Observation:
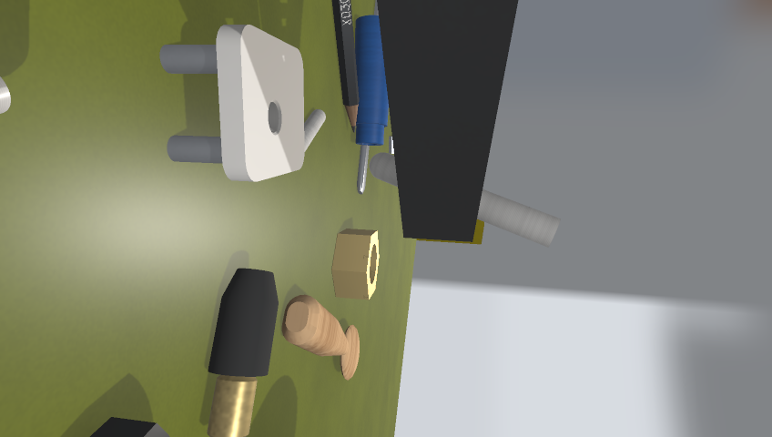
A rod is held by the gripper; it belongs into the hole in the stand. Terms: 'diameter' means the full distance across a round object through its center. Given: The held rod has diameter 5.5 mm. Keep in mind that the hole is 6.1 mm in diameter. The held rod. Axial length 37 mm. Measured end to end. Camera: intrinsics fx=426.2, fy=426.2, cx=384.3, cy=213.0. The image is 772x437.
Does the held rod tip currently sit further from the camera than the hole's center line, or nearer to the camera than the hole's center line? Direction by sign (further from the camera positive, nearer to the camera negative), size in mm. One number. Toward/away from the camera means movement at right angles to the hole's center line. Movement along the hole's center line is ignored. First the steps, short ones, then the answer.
Tip at (371, 161), hole at (275, 117)
Gap along the axis ≈ 19.5 mm
Pushed straight in, it lands at (279, 158)
Its miss has a component of 4.0 px further from the camera
Scale that way ≈ 1.91 px/mm
Offset = 4.0 / 1.91 = 2.1 mm
Answer: 2.1

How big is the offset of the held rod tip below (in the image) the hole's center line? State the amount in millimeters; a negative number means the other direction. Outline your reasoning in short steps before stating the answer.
Tip at (371, 161), hole at (275, 117)
Gap along the axis ≈ 19.5 mm
Pushed straight in, it lands at (279, 158)
Its miss has a component of 40.6 px toward the bottom of the picture
Scale that way ≈ 4.94 px/mm
Offset = 40.6 / 4.94 = 8.2 mm
Answer: 8.2

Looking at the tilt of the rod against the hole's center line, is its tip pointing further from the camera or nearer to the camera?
Further

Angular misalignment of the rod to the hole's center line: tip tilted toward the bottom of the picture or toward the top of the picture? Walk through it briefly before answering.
Tip at (371, 161)
30 mm back along its center line: (514, 217)
If it were straight, that would be at (524, 167)
The difference has a component of 46.9 px toward the bottom of the picture
At about 5.32 px/mm, that's 46.9 / 5.32 = 8.8 mm
Its tail end leans asin(8.8 / 30) = 17° that way, so its tip points toward the top of the picture
Answer: Up
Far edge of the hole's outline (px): (280, 118)
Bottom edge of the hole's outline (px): (275, 132)
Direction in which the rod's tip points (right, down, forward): [-0.88, -0.38, 0.30]
